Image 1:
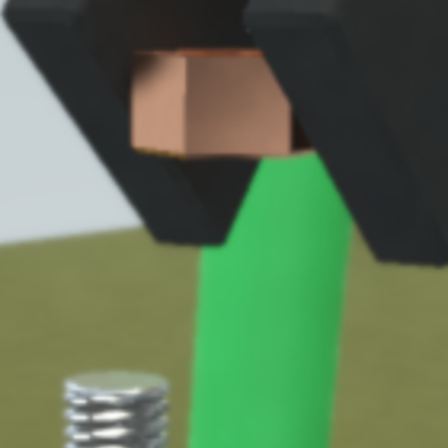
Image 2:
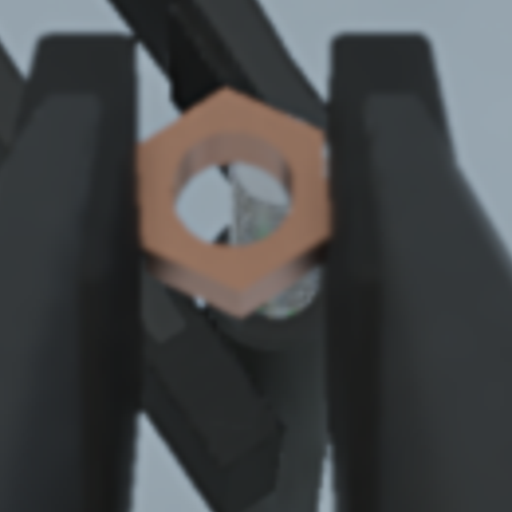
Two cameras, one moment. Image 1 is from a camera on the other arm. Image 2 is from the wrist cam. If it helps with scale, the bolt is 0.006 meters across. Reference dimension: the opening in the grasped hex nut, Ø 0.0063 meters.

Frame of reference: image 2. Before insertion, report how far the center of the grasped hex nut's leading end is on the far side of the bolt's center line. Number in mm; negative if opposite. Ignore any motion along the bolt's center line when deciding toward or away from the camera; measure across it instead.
-7.5
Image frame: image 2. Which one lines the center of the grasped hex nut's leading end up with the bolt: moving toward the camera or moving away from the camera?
away
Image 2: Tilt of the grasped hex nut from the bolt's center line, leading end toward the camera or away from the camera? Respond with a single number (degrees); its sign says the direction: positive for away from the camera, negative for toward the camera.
0
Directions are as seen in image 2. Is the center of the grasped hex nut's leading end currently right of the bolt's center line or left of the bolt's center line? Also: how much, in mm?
left, 2.5 mm
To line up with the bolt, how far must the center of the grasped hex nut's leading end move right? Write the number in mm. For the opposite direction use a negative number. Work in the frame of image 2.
2.5
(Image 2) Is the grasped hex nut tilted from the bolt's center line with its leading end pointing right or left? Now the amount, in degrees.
0°
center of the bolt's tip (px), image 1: (116, 380)
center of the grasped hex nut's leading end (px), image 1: (232, 151)
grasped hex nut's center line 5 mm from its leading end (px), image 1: (234, 55)
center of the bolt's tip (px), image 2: (279, 160)
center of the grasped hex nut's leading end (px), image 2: (233, 219)
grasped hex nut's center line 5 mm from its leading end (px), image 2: (233, 189)
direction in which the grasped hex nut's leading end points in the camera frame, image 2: [0.02, 0.36, 0.93]
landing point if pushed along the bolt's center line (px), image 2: (234, 282)
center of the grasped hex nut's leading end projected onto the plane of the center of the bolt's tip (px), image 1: (228, 365)
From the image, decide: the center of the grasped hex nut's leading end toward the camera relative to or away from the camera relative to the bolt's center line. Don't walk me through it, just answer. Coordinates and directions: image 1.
away
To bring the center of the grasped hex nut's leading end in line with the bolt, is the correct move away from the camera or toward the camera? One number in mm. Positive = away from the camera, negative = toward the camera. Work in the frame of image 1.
-4.8
